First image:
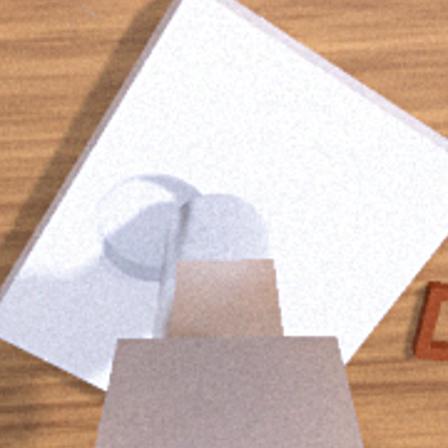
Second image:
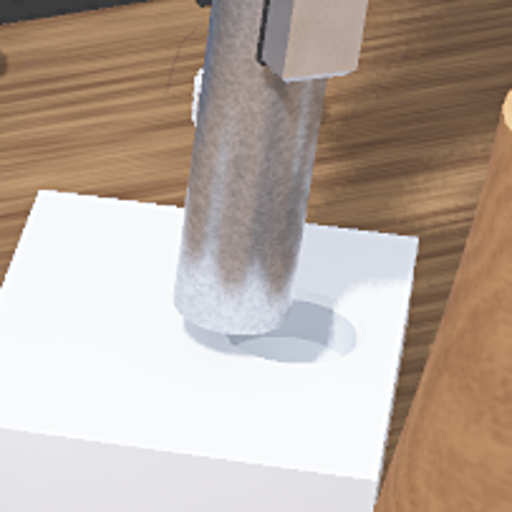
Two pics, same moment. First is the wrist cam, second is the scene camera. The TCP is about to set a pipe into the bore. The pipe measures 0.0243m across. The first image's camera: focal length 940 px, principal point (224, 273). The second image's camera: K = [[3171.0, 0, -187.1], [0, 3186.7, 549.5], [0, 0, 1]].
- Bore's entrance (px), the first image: (153, 233)
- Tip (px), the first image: (217, 241)
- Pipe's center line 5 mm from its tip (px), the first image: (217, 250)
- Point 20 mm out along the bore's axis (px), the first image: (151, 268)
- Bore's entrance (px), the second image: (291, 325)
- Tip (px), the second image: (231, 304)
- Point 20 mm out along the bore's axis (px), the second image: (301, 240)
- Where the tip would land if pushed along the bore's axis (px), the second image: (228, 339)
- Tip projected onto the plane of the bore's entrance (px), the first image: (216, 227)
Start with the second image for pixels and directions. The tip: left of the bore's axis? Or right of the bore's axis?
Left
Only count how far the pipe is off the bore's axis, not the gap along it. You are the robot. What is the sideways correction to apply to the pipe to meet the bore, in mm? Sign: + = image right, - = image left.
+13 mm
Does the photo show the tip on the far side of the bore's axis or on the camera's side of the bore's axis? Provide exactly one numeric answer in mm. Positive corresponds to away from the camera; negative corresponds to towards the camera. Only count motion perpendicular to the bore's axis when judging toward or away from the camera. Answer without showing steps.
-8
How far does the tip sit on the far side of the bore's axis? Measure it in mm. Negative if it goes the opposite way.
-8
